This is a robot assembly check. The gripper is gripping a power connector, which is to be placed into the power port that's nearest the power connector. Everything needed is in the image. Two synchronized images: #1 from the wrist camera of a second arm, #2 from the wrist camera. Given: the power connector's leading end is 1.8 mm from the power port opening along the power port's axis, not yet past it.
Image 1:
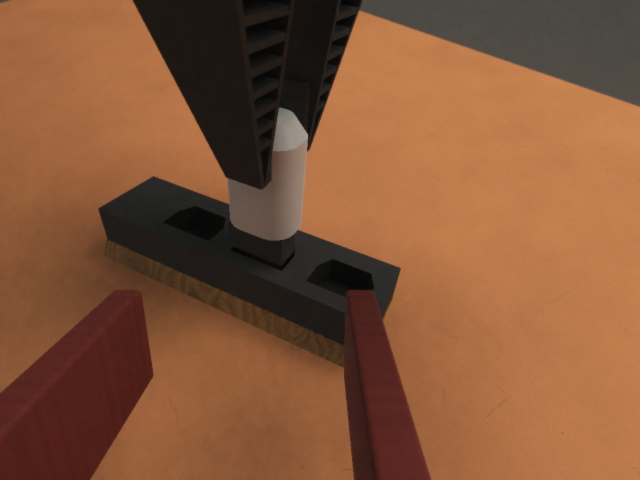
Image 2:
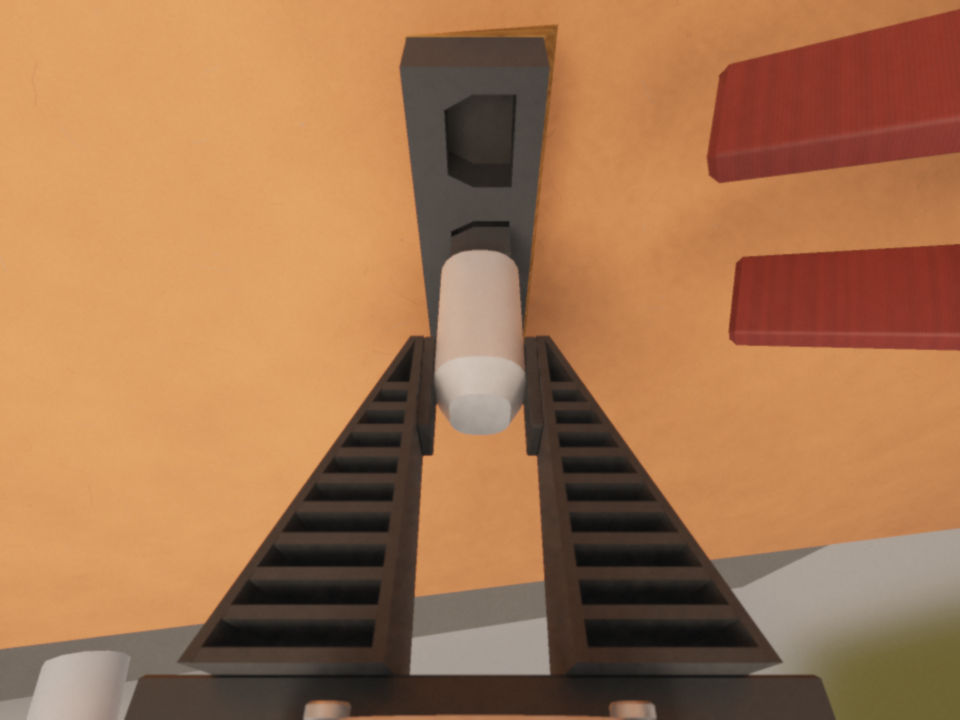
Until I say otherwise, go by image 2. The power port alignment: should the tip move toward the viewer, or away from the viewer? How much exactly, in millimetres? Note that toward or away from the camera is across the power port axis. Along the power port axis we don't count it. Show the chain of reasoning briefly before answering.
Image 2: tip at (480, 259), power port at (479, 254)
Image 1: tip at (266, 244), power port at (266, 248)
Let g be the gap along the axis, d the offset away from image 2's camera, and s the offset to the right in image 2
s ≈ 0.0 mm
In image 2 it looks 1.3 mm out along the axis: 0.64 g + 0.77 d = 1.3
In image 1 it looks -0.1 mm across the axis (right is positive): -0.85 d - 0.52 s = -0.1
Solving: g = 1.9 mm, d = 0.1 mm
Answer: toward, 0.1 mm
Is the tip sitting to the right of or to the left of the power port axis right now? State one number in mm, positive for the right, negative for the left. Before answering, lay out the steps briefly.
Tip at (480, 259), power port at (479, 254)
Gap along the axis ≈ 1.8 mm
Pushed straight in, it lands at (479, 254)
Its miss has a component of 0.0 px to the right
Scale that way ≈ 3.69 px/mm
Offset = 0.0 / 3.69 = 0.0 mm
Answer: 0.0
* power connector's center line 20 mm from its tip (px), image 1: (266, 198)
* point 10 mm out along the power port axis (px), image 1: (266, 226)
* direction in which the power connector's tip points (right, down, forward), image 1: [-0.09, 0.77, 0.63]
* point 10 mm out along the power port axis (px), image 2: (480, 279)
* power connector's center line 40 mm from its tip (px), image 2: (480, 378)
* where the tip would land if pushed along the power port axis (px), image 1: (266, 248)
